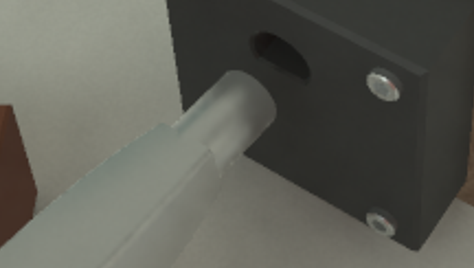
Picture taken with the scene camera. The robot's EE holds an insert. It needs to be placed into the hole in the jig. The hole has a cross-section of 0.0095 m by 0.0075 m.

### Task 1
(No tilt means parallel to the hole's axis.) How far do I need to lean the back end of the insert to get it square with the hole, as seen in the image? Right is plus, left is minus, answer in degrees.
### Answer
5°
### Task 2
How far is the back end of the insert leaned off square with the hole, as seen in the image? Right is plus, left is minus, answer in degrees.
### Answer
-5°
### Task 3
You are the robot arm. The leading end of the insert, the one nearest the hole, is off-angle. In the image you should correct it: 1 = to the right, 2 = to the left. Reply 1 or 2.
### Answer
2
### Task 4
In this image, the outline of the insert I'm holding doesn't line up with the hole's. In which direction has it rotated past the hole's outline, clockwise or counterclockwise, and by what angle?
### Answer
Counterclockwise, 9°.
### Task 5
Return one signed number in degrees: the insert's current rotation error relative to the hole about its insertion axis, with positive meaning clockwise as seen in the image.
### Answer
-9
